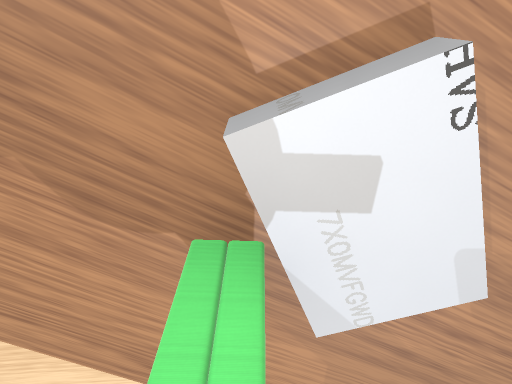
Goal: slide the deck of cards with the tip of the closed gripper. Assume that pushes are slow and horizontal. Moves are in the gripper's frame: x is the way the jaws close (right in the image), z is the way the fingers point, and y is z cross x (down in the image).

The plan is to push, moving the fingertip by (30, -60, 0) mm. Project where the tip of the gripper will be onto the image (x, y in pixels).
(334, 102)

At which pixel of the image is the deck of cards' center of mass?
(365, 213)

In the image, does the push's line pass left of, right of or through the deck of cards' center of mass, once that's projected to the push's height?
Left of it

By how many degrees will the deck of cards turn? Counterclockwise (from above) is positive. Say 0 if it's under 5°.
-39

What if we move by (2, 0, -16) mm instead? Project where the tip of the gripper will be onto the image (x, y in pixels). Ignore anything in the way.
(228, 299)
